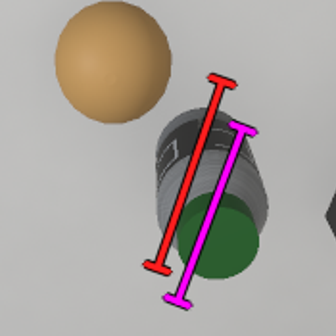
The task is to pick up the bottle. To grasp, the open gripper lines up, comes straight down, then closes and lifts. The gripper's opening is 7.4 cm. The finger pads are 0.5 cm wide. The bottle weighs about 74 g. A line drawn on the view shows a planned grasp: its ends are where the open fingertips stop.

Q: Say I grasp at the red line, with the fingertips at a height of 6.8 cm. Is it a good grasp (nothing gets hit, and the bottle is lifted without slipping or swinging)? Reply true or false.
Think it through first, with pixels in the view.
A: Open fingertips: [157, 268] and [222, 81]
Way in: clear.
The fingers overlap it by 2.1 cm from their tips.
They meet a corner or a slope.
That's too steep for friction to hold.
Answer: false
